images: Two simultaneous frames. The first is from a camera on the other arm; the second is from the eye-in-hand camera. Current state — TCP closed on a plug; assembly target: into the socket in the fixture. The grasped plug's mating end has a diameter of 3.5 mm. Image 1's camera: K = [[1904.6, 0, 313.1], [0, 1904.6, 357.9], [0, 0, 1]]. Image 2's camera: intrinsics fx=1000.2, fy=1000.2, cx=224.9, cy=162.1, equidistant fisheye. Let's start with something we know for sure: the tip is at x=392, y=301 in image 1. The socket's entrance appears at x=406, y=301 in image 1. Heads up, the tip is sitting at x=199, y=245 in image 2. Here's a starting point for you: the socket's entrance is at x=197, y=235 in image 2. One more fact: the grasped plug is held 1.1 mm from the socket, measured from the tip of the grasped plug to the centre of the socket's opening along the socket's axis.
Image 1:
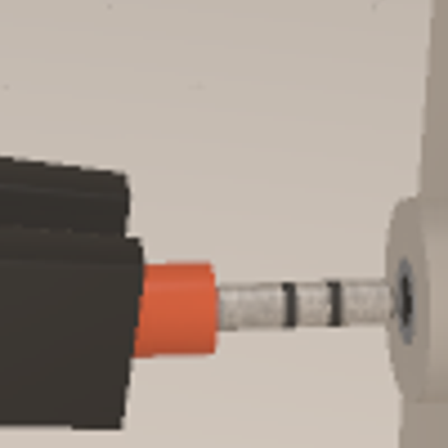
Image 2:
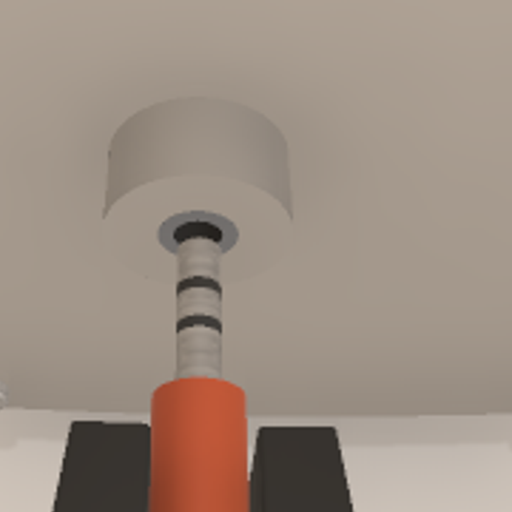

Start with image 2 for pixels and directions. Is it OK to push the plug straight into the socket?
Yes. It's lined up and straight, so push it straight in.
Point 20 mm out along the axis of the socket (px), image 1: x=145, y=310
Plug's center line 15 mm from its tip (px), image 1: x=198, y=308
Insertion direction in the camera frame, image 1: [0.98, -0.04, 0.17]
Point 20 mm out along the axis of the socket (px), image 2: x=196, y=460
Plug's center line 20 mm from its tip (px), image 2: x=198, y=473
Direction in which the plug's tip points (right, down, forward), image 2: [-0.01, -0.77, 0.64]
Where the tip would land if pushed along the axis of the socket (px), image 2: x=199, y=234
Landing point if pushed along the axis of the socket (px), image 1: x=406, y=300
